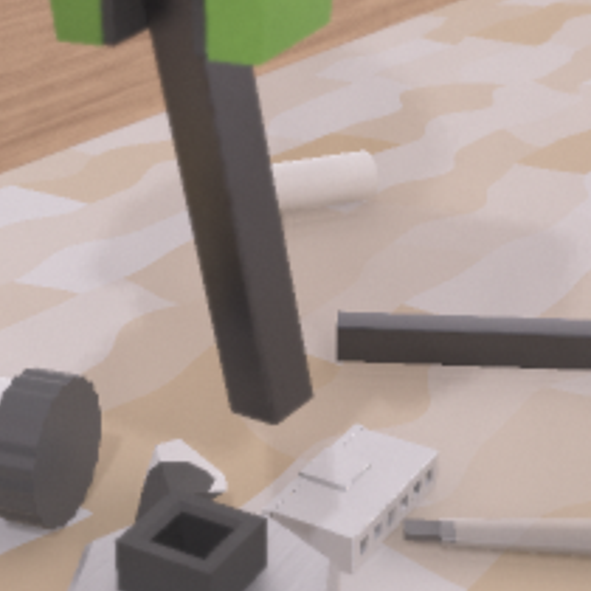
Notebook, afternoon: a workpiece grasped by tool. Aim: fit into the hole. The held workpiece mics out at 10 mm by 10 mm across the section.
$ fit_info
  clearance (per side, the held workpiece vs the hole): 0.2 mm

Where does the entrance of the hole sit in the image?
[191, 529]

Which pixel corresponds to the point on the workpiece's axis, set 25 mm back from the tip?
[244, 264]

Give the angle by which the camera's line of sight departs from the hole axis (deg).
56

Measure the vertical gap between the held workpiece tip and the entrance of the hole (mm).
20.7

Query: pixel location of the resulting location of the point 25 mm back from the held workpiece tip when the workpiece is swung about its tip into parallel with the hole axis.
[273, 259]

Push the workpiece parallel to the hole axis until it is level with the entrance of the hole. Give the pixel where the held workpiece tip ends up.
[271, 513]

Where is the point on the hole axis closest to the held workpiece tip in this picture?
[189, 418]

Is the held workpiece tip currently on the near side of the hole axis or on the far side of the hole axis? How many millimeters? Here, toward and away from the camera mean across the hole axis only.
4.7 mm to the far side

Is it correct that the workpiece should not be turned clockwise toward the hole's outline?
Yes

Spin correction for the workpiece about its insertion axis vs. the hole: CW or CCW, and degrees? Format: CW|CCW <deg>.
CCW 12

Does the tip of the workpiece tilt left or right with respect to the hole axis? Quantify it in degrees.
10° right

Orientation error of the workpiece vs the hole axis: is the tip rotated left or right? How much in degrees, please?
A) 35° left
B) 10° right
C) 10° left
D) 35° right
B

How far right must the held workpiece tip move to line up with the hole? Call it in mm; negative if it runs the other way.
-13.2

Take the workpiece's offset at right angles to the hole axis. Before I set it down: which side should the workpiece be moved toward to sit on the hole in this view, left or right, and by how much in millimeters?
Left, 13.2 millimeters

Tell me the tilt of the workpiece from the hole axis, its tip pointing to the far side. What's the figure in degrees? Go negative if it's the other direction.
+2

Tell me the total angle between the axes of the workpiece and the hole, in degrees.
10
